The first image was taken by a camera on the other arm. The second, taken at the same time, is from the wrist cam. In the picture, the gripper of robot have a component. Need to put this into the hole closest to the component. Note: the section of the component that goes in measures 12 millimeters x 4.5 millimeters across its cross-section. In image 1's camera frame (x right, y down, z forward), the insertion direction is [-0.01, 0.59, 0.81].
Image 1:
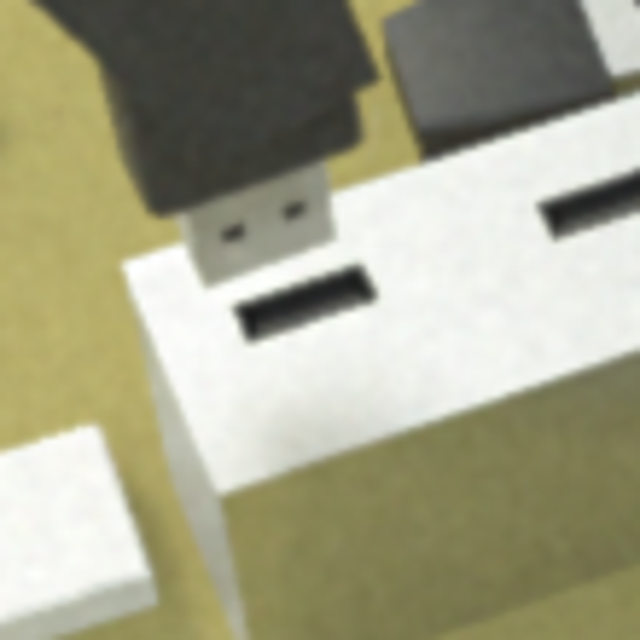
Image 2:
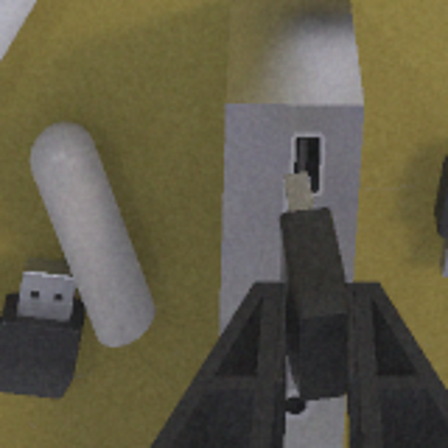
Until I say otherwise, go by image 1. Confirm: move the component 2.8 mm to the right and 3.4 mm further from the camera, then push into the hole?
Not yet. Swing the component's back end 5.7° nearer to the camera, pivoting on its tip. Turn it 2.5° clockwise, as seen from its back end. Then make that move, and push it straight in.
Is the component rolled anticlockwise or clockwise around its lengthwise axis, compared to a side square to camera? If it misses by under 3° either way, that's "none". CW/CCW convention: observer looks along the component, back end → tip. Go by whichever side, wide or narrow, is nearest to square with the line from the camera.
Anticlockwise
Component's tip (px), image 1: (263, 249)
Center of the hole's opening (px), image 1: (305, 303)
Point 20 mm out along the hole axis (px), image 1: (283, 163)
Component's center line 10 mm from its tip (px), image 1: (246, 168)
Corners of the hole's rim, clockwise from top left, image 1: (228, 305), (363, 260), (382, 301), (246, 346)
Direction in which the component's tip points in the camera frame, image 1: [0.04, 0.66, 0.75]
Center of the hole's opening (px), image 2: (307, 164)
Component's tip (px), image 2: (295, 201)
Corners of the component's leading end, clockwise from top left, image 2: (282, 173), (308, 170), (308, 228), (283, 231)
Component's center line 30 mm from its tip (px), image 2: (321, 346)
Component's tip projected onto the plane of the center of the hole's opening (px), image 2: (293, 149)
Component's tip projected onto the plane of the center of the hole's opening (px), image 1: (278, 339)
